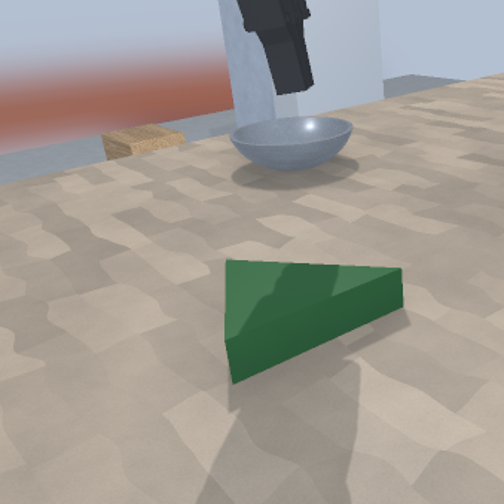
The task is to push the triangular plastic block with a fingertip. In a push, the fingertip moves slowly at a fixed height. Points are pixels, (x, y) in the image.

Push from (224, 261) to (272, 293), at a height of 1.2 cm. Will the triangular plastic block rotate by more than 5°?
Yes
